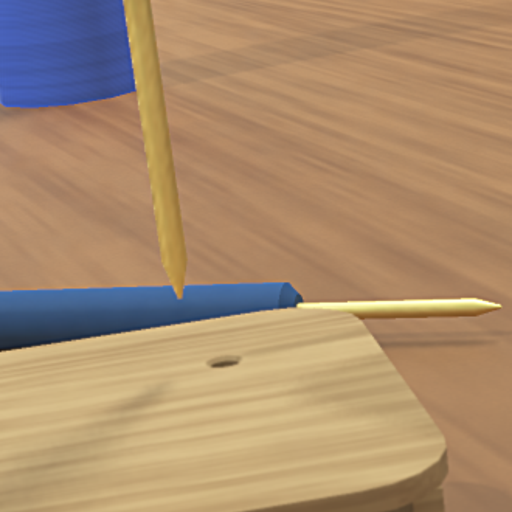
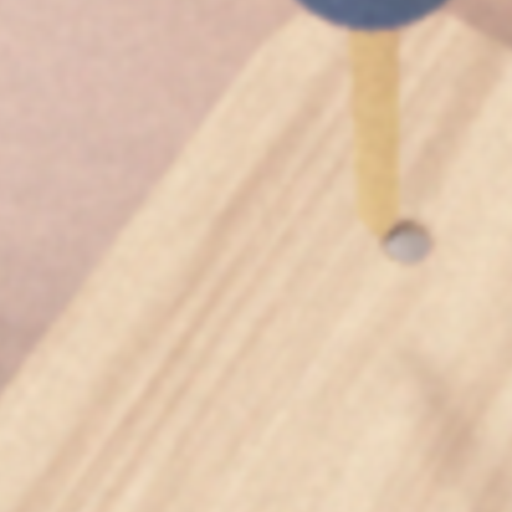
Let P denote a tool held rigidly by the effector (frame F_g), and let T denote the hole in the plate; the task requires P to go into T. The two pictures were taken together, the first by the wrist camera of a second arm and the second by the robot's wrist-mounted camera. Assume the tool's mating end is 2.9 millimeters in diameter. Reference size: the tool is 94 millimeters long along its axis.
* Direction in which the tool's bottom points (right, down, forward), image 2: [0.02, 0.49, 0.87]
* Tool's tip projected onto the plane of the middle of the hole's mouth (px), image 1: (190, 366)
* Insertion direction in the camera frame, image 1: [0.10, 0.92, 0.37]
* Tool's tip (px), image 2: (378, 235)
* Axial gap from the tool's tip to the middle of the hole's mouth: 8.0 mm
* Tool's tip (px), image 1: (180, 298)
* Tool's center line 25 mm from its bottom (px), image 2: (374, 55)
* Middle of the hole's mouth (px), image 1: (224, 361)
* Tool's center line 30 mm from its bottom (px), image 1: (140, 26)
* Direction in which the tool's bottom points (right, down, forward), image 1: [0.11, 0.93, 0.35]
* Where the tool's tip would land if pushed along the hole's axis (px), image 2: (377, 280)
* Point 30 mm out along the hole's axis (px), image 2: (420, 38)
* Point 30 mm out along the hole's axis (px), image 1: (187, 98)
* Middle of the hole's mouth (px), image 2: (409, 239)
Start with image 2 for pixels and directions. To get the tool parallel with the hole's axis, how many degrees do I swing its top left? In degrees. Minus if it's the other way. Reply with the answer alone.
-1.0
